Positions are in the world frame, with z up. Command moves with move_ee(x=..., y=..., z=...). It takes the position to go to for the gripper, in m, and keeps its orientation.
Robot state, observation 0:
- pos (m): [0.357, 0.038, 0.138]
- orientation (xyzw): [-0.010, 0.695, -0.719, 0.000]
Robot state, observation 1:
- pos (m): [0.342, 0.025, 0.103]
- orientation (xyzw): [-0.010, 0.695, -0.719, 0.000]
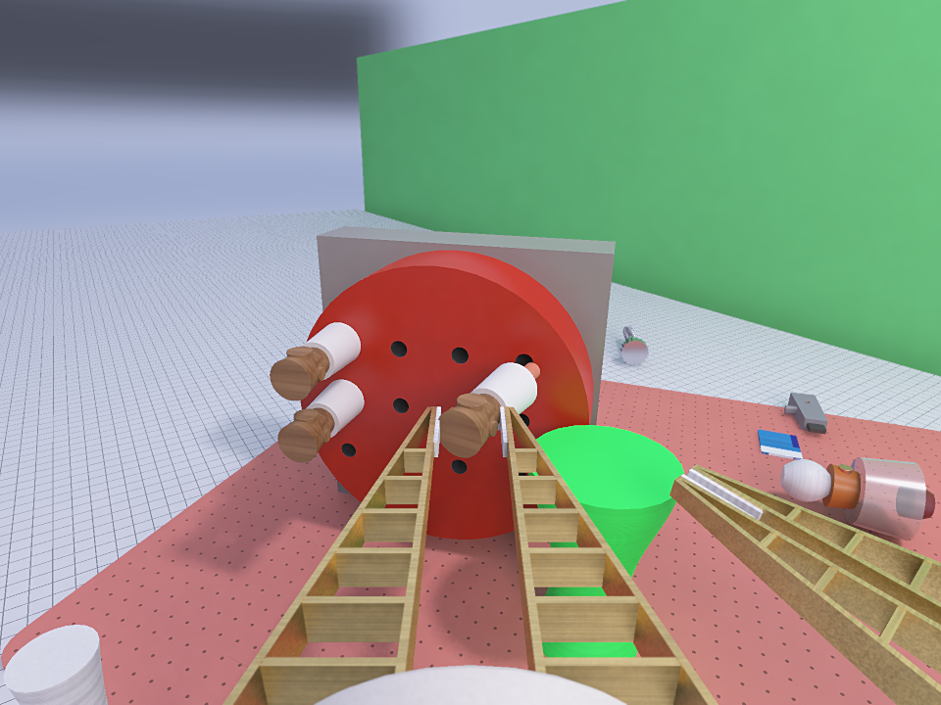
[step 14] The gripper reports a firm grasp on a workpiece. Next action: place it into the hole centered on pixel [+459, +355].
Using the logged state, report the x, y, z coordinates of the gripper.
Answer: [0.342, 0.025, 0.103]
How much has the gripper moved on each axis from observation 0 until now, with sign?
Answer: [-0.015, -0.013, -0.035]
